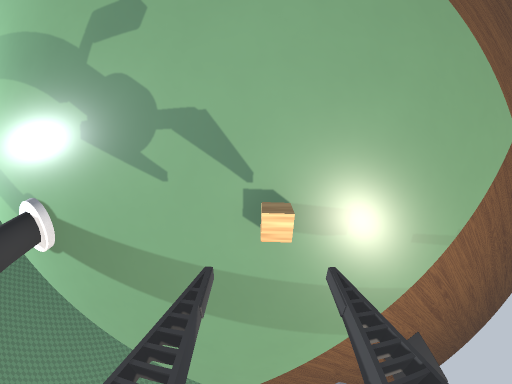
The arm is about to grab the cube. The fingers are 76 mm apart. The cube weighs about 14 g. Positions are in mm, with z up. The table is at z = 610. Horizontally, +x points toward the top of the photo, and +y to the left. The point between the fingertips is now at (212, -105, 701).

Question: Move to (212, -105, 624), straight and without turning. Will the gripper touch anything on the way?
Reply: No.
